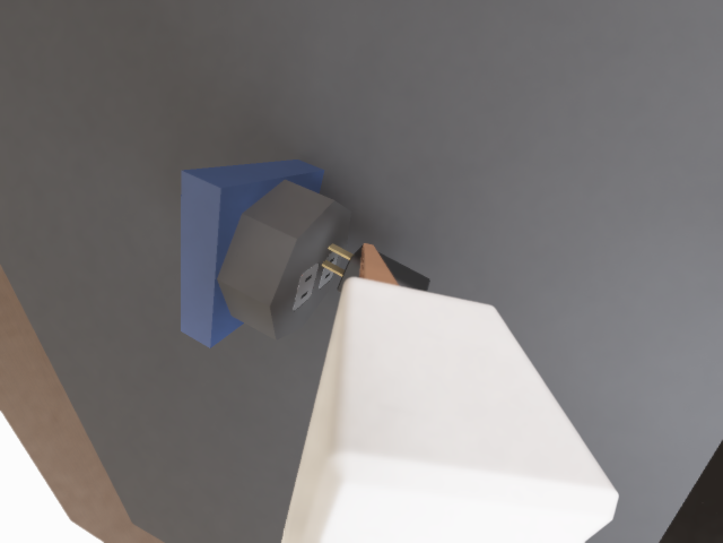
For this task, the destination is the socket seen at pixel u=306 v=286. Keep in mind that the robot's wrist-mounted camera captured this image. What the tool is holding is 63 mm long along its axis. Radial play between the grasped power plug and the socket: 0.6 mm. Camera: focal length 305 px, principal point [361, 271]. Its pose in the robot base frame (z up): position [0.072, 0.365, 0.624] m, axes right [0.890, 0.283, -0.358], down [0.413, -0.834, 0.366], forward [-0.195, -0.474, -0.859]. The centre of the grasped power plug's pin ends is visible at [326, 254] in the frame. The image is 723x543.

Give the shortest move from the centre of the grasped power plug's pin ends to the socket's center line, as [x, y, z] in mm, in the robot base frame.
[0.0, -20.6, 11.5]
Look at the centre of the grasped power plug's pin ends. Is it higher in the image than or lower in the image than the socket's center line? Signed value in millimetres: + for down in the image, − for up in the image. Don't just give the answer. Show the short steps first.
Tip at [326, 254], socket at [306, 286]
Gap along the axis ≈ 3.1 mm
Pushed straight in, it lands at [322, 252]
Its miss has a component of 38.0 px up in the image
Scale that way ≈ 1.61 px/mm
Offset = 38.0 / 1.61 = 23.6 mm
So: -23.6
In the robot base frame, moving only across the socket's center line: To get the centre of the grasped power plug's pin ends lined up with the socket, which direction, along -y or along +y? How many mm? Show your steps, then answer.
Move down in the image ≈ 23.6 mm, along [0.00, -0.84, 0.54]
Move farther from the camera ≈ 1.3 mm, along [0.00, -0.54, -0.84]
y: 23.6 × -0.84 + 1.3 × -0.54 = -20.5 mm
So: -y, 20.5 mm
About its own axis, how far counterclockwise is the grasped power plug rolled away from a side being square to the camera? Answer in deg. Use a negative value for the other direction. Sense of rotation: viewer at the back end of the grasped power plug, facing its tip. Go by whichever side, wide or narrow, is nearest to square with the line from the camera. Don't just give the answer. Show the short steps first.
Across its tip, its midline runs from [323, 263] to [330, 244]
Square to the camera, that would run from [321, 264] to [332, 244]
So it's rolled about 30° counterclockwise
So: 30
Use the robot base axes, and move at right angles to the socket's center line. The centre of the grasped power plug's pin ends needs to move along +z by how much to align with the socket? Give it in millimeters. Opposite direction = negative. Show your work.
Move down in the image ≈ 23.6 mm, along [0.00, -0.84, 0.54]
Move farther from the camera ≈ 1.3 mm, along [0.00, -0.54, -0.84]
z: 23.6 × 0.54 + 1.3 × -0.84 = 11.7 mm
So: 11.7
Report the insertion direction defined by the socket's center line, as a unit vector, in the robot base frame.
[-1.00, 0.00, 0.00]
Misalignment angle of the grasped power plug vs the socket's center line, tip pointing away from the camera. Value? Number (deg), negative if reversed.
-5
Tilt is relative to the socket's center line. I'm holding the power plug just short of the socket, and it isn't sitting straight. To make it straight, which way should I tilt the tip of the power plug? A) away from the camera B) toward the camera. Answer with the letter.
A
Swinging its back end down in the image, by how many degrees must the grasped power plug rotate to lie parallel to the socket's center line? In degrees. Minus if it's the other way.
-3
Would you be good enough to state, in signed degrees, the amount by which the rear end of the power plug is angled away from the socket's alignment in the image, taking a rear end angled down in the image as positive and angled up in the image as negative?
+3°
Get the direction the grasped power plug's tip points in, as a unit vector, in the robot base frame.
[-0.99, 0.09, 0.05]
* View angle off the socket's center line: 71 deg
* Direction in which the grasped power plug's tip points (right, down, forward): [-0.88, -0.47, 0.11]
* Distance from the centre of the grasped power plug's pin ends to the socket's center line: 23.6 mm
